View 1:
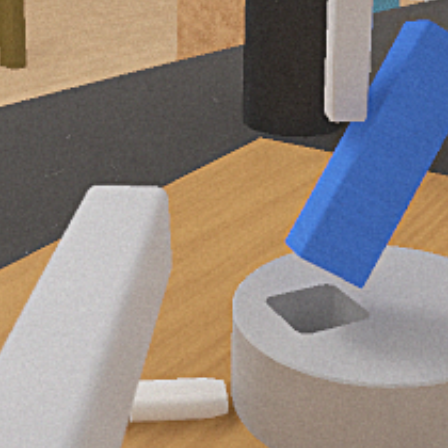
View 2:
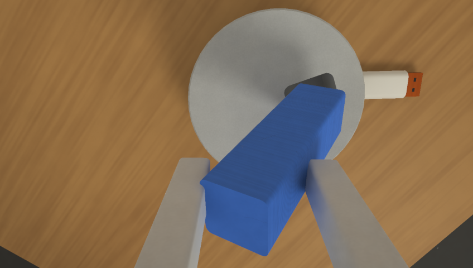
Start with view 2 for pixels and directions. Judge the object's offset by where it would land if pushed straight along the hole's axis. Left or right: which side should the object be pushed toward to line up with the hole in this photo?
right
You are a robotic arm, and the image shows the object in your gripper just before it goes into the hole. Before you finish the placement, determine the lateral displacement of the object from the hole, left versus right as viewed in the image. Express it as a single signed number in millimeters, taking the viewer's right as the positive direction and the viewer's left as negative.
-0.8 mm
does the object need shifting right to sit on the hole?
yes
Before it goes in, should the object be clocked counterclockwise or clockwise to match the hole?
counterclockwise
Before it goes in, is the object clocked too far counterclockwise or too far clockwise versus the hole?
clockwise
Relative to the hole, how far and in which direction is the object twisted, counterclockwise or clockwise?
It's twisted 20° clockwise.
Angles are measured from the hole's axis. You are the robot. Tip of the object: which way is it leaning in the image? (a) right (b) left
a
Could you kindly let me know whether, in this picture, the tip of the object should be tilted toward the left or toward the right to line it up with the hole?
The tip should be tilted toward the left.
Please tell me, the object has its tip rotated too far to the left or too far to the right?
Too far to the right.
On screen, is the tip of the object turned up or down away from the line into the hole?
up
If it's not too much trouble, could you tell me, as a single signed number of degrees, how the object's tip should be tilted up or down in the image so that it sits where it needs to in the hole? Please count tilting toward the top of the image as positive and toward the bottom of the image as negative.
-12°
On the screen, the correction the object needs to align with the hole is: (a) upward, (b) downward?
(b) downward
